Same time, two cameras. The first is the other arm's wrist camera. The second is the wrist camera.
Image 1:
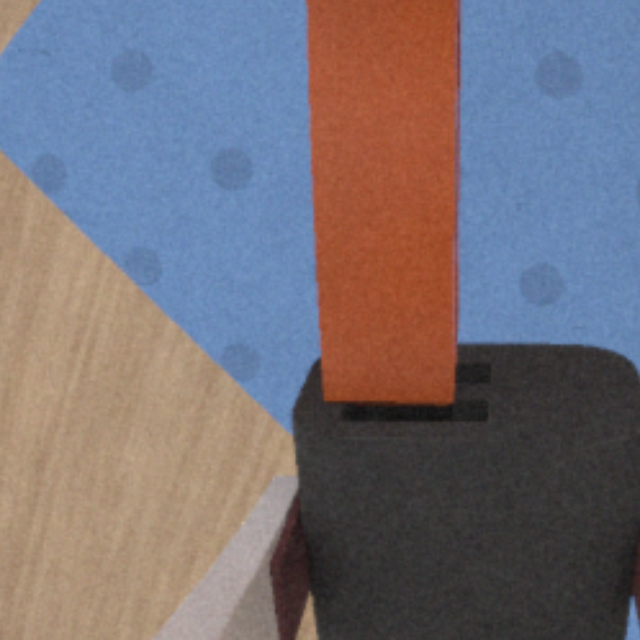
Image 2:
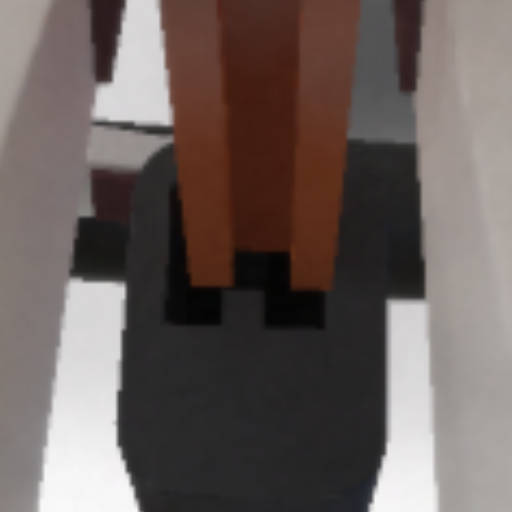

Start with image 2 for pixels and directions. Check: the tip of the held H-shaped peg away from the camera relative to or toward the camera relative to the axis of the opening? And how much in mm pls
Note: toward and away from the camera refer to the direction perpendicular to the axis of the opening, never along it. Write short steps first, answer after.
Image 2: leading end at [263, 227], opening at [245, 254]
Image 1: leading end at [394, 380], opening at [419, 389]
Let g be the gap along the axis, d the offset away from image 2's camera, and s the offset to the right in image 2
s ≈ 2.0 mm
In image 2 it looks 2.9 mm out along the axis: 0.39 g + 0.92 d - 0.01 s = 2.9
In image 1 it looks 1.1 mm out along the axis: 0.91 g + 0.02 d + 0.42 s = 1.1
Solving: g = 0.2 mm, d = 3.1 mm
Answer: 3.1 mm away
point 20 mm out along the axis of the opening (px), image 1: [415, 229]
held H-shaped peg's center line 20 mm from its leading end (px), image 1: [391, 224]
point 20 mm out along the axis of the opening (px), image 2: [243, 174]
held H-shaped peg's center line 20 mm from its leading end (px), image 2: [263, 147]
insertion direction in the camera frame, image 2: [-0.02, 0.60, 0.80]
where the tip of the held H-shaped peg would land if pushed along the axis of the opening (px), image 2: [263, 228]
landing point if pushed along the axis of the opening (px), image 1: [394, 382]
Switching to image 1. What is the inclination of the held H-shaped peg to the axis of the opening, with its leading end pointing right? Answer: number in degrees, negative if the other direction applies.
-1
